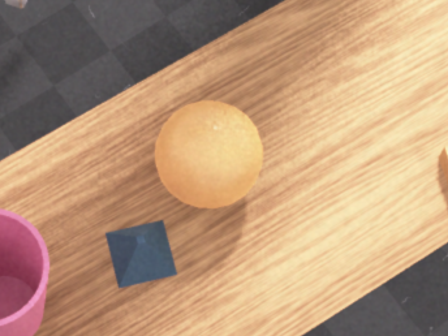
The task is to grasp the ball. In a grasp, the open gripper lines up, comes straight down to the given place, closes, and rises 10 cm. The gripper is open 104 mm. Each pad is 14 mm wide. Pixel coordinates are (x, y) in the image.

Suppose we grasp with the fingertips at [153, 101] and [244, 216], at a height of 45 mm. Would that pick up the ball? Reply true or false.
true
